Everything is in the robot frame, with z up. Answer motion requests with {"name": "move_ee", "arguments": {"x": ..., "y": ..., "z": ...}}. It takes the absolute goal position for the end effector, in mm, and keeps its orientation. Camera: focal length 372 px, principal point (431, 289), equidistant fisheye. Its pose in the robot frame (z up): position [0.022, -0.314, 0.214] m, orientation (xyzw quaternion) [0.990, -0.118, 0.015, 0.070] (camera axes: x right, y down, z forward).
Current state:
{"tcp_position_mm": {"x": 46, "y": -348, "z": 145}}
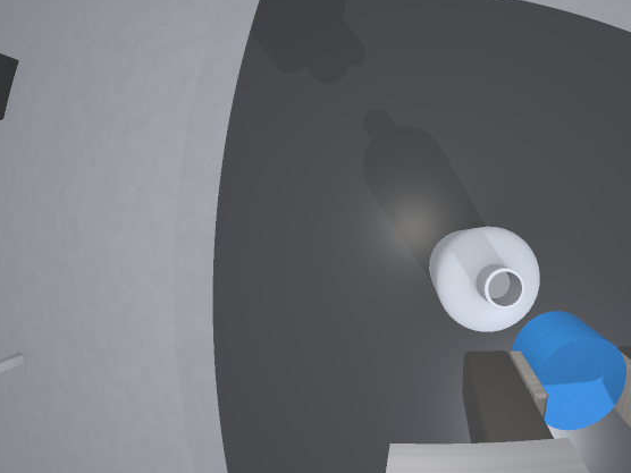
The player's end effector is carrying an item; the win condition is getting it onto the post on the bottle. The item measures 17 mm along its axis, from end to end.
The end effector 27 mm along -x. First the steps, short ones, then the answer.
Now at {"x": 46, "y": -348, "z": 145}
Move by {"x": -27, "y": 0, "z": 0}
x: 46 - 27 = 19
y: -348 + 0 = -348
z: 145 + 0 = 145
So: {"name": "move_ee", "arguments": {"x": 19, "y": -348, "z": 145}}
